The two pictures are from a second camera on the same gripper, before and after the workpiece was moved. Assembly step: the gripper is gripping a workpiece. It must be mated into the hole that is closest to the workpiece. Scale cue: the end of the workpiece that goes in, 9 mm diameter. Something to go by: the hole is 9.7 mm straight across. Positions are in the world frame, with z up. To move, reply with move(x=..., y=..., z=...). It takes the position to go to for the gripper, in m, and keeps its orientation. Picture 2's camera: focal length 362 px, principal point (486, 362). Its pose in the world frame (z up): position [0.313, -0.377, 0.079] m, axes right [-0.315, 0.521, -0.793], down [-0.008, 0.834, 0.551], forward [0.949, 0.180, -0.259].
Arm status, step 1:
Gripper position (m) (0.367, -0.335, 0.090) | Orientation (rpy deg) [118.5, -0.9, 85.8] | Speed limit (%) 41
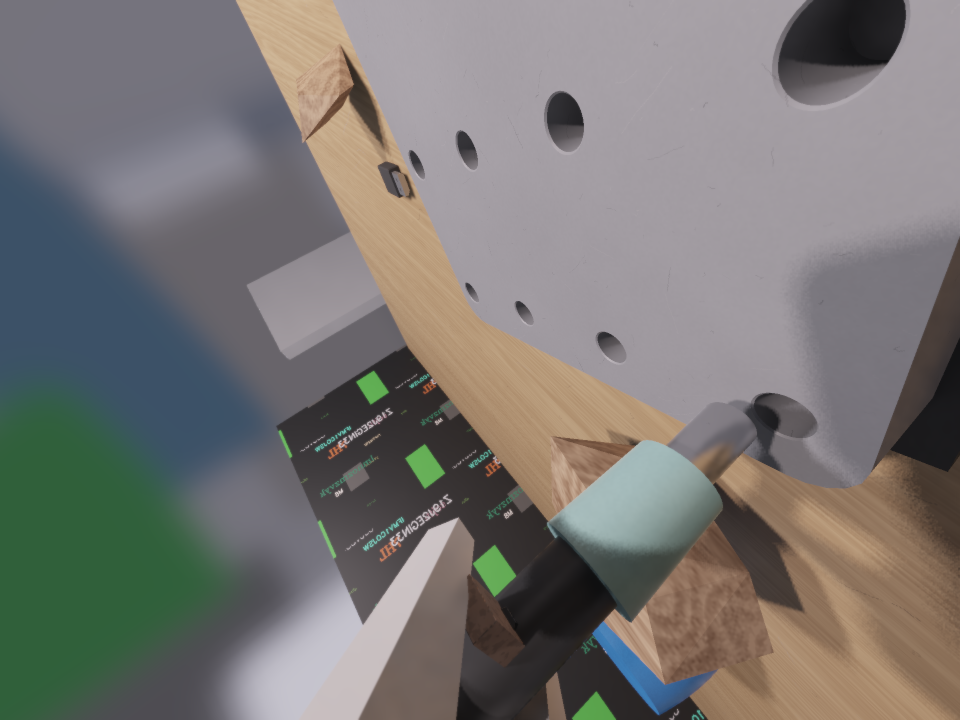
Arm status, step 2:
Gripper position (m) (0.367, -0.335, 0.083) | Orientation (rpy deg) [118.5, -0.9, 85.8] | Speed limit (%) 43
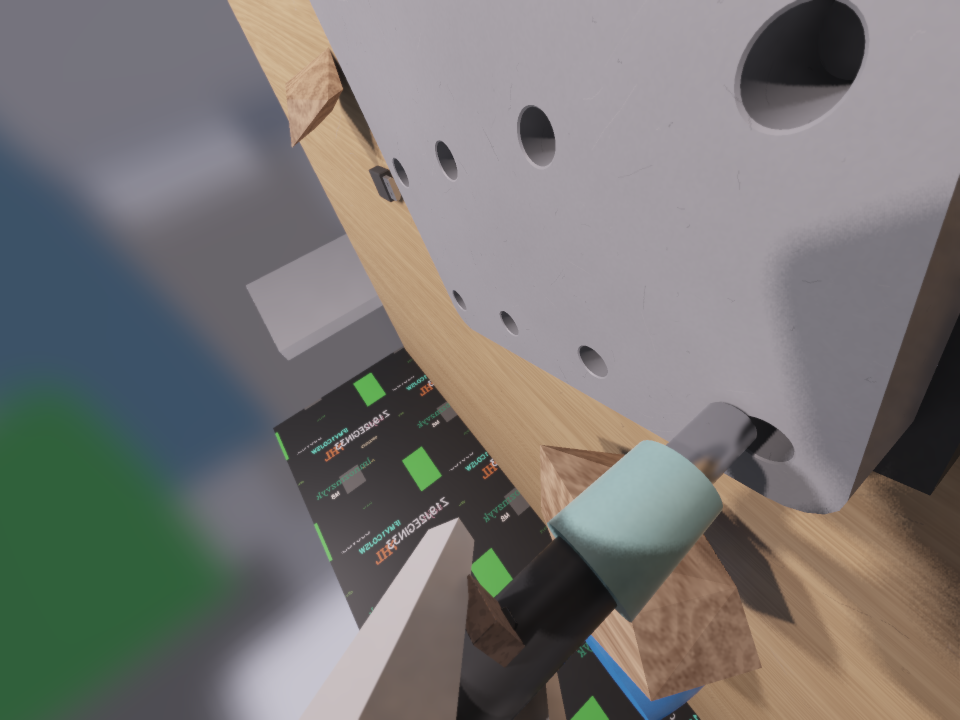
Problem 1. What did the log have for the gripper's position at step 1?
(0.367, -0.335, 0.090)
